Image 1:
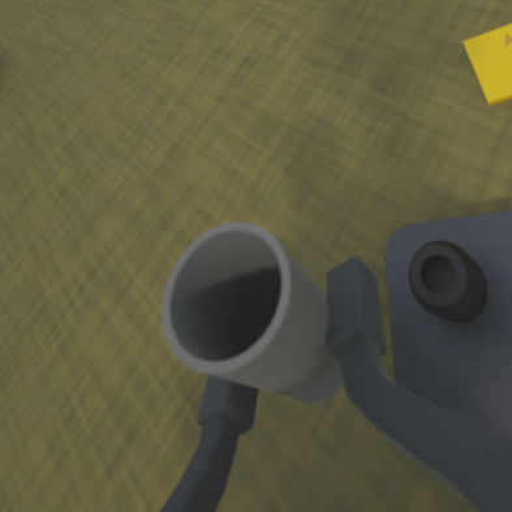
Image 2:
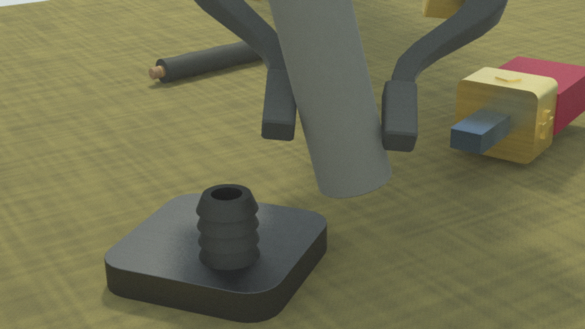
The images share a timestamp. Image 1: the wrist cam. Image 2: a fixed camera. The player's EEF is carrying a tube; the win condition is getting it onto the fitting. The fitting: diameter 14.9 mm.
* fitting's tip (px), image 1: (437, 274)
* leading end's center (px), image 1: (313, 348)
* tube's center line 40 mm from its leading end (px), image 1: (248, 305)
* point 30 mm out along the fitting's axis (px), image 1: (392, 242)
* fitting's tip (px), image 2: (226, 193)
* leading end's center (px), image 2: (355, 181)
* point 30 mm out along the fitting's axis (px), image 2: (220, 70)
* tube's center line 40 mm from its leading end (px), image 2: (314, 18)
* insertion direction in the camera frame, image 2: [0.01, 0.92, 0.39]
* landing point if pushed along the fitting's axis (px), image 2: (355, 190)
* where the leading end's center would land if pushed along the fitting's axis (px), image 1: (318, 349)
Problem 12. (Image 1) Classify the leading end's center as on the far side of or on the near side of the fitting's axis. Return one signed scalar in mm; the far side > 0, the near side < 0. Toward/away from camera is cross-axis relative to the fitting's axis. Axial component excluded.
22.7
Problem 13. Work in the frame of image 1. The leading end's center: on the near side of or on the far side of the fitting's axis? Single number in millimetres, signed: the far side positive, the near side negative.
22.7
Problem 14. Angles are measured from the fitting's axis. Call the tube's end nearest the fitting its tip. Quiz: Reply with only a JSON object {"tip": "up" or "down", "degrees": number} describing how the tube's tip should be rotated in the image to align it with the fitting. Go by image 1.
{"tip": "up", "degrees": 8}
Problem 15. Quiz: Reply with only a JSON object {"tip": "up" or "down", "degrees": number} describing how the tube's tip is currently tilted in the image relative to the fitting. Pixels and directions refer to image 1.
{"tip": "down", "degrees": 8}
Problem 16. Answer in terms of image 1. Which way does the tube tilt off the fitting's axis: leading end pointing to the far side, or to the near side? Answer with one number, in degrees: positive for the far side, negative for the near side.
11
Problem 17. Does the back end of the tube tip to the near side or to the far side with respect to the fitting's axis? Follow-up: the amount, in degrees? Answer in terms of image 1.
near side, 11°
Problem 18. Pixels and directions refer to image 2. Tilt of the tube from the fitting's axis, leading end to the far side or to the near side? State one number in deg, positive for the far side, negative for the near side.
0
